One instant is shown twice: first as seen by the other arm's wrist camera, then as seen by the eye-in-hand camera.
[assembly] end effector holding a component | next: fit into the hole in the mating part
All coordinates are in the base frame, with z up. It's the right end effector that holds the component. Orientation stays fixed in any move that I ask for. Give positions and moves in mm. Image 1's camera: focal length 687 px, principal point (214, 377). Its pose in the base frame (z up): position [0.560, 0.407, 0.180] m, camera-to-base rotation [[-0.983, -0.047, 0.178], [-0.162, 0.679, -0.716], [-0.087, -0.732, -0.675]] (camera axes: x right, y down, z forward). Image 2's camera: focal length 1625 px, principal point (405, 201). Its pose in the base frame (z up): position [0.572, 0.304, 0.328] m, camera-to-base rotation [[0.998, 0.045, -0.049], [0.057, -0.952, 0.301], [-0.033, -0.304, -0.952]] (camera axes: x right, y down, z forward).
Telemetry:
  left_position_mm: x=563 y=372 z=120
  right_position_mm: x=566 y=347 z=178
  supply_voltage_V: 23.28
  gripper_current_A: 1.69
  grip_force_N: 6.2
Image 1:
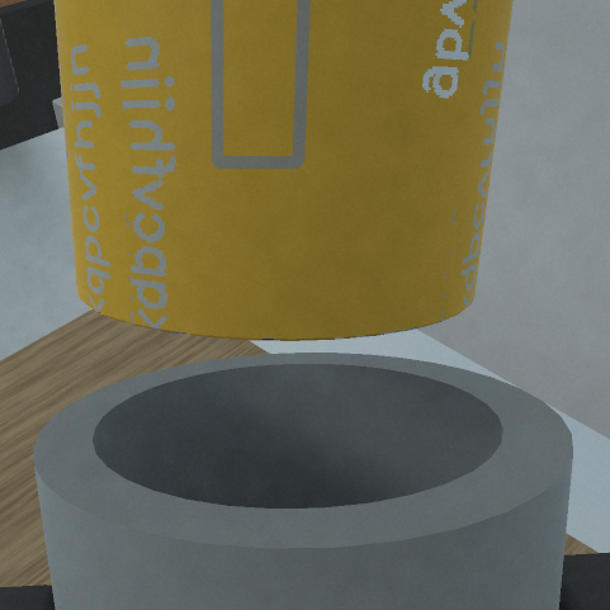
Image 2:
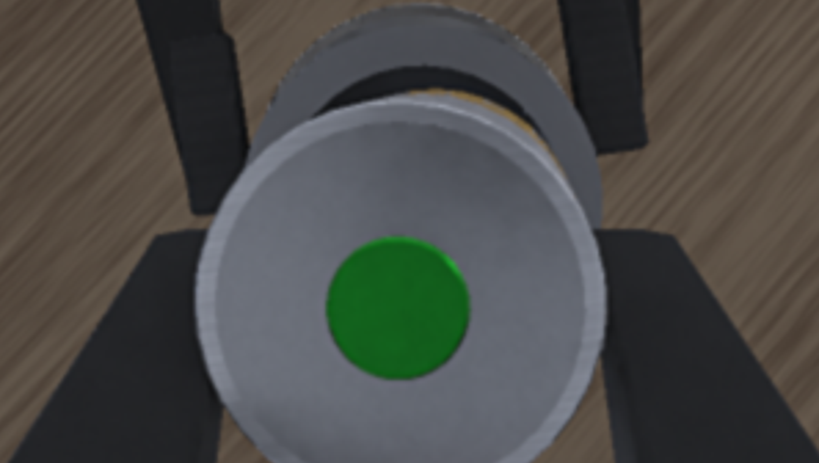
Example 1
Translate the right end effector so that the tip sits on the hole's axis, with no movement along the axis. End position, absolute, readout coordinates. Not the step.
x=565 y=348 z=179
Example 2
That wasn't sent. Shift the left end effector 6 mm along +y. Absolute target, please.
x=563 y=378 z=120
